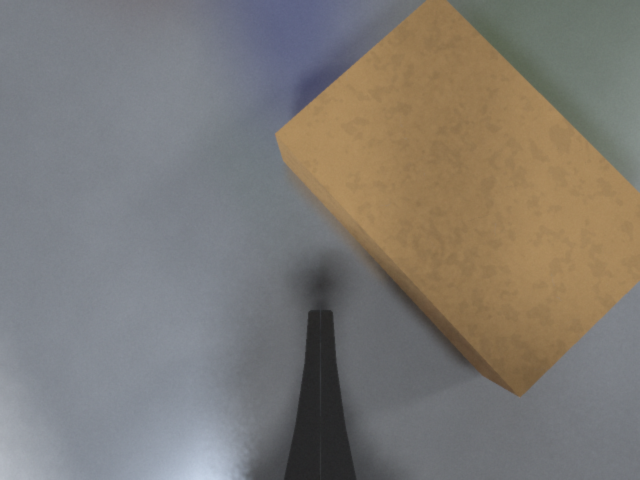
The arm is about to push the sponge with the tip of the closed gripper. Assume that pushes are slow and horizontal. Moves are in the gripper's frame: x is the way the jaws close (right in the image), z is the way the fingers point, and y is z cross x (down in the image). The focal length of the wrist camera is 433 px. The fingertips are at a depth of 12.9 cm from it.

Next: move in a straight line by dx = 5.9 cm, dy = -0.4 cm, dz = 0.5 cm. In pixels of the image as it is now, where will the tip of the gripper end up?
(518, 298)

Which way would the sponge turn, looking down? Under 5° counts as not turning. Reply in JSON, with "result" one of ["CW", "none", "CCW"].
{"result": "CCW"}
